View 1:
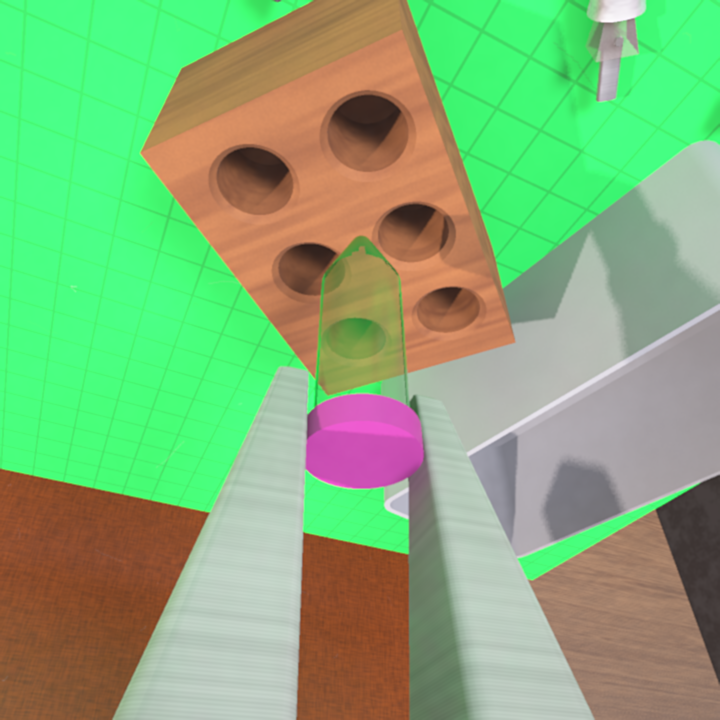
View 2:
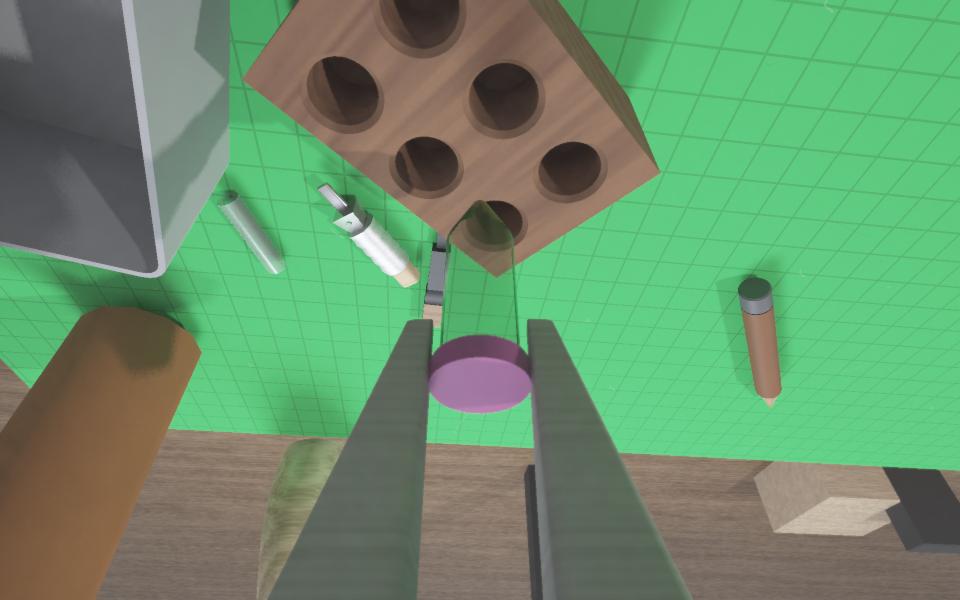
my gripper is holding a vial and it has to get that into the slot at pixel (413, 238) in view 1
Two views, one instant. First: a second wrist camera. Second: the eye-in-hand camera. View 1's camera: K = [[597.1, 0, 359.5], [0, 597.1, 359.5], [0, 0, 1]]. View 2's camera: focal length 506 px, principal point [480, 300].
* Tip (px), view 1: [361, 243]
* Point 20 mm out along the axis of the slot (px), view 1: [417, 279]
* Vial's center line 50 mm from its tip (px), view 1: [361, 378]
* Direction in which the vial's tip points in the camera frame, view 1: [0.00, -0.74, 0.67]
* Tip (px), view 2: [479, 206]
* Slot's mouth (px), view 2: [426, 168]
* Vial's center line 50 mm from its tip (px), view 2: [479, 320]
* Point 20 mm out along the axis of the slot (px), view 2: [422, 203]
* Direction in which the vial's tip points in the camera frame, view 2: [0.00, -0.74, 0.67]
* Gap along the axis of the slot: 16 mm
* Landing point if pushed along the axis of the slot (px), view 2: [479, 178]
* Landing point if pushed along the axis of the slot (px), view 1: [361, 210]
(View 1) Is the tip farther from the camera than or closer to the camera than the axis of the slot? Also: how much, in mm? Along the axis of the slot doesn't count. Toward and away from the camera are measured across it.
Closer, 11 mm
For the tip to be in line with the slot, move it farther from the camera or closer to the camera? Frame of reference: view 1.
Farther
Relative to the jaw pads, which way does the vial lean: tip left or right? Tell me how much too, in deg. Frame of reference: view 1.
0.0°
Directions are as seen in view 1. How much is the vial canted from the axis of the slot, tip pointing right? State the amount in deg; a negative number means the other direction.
0.0
